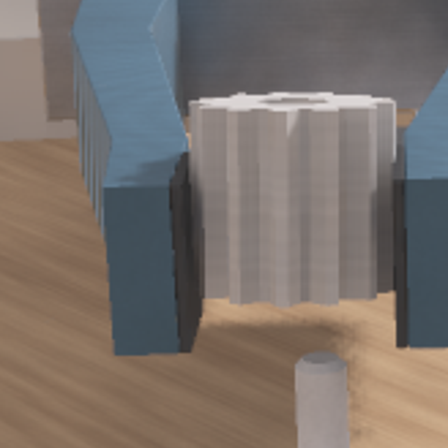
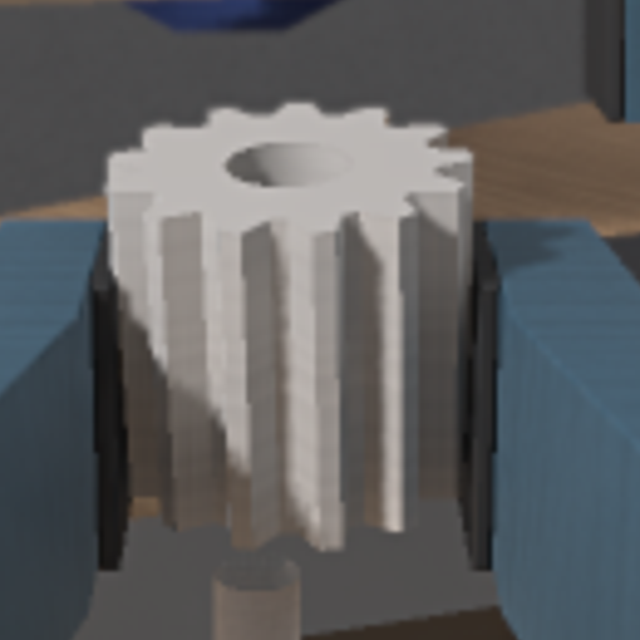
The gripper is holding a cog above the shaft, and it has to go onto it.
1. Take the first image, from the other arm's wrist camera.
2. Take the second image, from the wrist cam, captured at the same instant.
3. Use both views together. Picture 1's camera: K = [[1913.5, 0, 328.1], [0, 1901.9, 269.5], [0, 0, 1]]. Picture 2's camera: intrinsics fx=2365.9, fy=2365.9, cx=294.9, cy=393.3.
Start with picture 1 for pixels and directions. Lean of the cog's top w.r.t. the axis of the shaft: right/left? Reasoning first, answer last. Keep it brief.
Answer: Leading end at [294, 287]
20 mm back along its center line: [292, 108]
If it were straight, that would be at [286, 111]
The difference has a component of 6.0 px right
At about 9.25 px/mm, that's 6.0 / 9.25 = 0.6 mm
Its top leans asin(0.6 / 20) = 2° that way, so its leading end points left
=> right
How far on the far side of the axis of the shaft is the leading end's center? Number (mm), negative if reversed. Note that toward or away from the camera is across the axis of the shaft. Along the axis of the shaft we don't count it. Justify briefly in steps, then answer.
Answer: Picture 1: leading end at [294, 287], shaft at [320, 357]
Picture 2: leading end at [297, 464], shaft at [256, 561]
Let g be the gap along the axis, d the offset away from picture 1's camera, and s the offset to the right in picture 1
s ≈ -2.6 mm
In picture 1 it looks 7.9 mm out along the axis: 0.94 g + 0.34 d = 7.9
In picture 2 it looks 6.2 mm out along the axis: 0.92 g - 0.39 d - 0.01 s = 6.2
Solving: g = 7.6 mm, d = 2.2 mm
=> 2.2
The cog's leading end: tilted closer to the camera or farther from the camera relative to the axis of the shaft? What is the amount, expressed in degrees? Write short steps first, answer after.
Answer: If it were straight, the cog would be seen about 72° from end-on
It's seen about 79° from end-on
Its top leans 79 - 72 = 7° farther from the camera, so its leading end points closer to the camera
=> 7 degrees closer
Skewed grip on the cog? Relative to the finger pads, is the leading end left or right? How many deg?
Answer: 1 degree left
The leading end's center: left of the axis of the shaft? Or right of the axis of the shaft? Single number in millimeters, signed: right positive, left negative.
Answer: -2.6
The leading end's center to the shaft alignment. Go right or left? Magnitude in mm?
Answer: 2.6 mm right
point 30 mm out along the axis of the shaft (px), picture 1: [310, 93]
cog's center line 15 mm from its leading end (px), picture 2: [291, 250]
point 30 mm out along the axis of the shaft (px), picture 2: [254, 118]
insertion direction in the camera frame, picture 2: [0.00, 0.94, 0.33]
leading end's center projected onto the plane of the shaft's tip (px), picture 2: [297, 573]
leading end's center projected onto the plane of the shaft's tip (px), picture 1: [296, 352]
